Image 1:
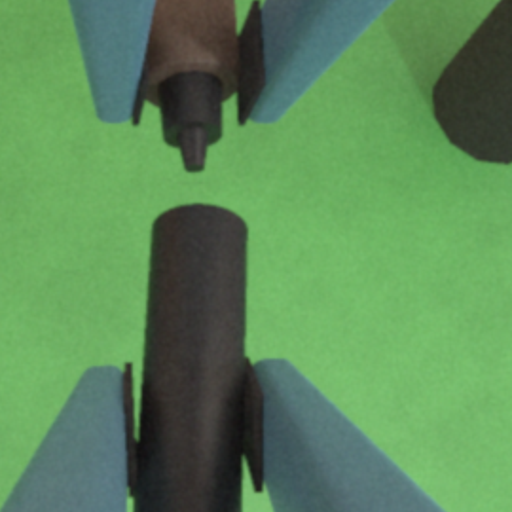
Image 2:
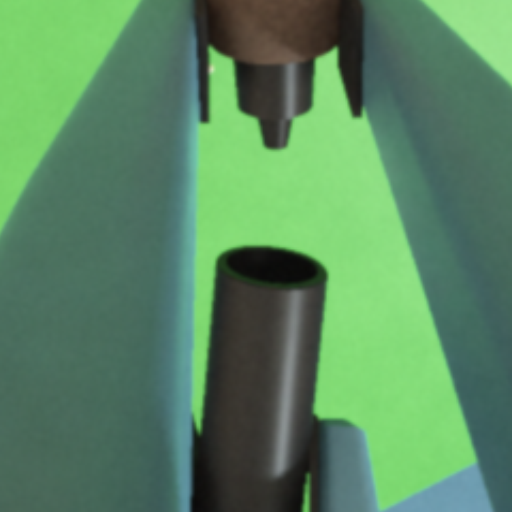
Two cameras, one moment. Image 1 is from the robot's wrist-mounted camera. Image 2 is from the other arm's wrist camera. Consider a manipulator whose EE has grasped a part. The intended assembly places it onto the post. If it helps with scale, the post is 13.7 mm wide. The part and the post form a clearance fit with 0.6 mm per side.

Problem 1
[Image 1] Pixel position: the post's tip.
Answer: [194, 168]
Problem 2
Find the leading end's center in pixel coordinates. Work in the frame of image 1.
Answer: [199, 229]
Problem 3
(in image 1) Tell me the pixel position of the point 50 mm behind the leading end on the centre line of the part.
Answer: [188, 488]
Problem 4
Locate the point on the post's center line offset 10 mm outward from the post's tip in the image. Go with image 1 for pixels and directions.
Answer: [197, 215]
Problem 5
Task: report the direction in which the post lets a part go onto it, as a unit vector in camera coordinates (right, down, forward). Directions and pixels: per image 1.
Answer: [-0.04, -0.98, 0.20]
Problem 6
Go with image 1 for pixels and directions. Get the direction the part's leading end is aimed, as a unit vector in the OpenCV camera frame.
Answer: [0.07, -0.92, 0.37]
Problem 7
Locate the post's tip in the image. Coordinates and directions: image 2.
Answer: [275, 145]
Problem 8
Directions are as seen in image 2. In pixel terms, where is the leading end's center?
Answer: [271, 265]
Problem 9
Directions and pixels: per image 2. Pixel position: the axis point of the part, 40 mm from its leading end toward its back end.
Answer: [249, 498]
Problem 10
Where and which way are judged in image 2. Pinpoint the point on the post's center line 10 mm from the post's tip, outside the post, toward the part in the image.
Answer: [276, 200]
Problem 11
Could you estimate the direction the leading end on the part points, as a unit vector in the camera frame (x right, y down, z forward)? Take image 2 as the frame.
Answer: [0.08, -0.99, -0.12]
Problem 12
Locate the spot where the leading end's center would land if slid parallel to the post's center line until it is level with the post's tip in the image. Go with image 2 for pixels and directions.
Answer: [270, 170]
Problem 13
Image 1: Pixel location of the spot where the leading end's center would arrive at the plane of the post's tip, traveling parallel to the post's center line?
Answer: [194, 147]
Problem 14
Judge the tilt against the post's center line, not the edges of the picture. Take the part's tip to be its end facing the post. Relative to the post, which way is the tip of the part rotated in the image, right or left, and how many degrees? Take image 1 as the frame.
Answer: Right, 5.0 degrees
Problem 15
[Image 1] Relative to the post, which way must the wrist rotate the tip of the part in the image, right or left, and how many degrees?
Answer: Left, 5.0 degrees
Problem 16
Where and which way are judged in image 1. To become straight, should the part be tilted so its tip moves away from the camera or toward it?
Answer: It should be tilted so its tip moves toward the camera.
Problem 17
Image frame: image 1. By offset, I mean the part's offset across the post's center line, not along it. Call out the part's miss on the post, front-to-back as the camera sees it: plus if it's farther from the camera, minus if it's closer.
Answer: -9.4 mm
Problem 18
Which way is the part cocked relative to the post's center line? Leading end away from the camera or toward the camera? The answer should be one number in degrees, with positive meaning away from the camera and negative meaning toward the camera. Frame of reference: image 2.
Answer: 10.2
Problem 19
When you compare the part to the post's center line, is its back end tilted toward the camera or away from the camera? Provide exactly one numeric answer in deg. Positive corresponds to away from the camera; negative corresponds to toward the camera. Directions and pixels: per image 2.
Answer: -10.2
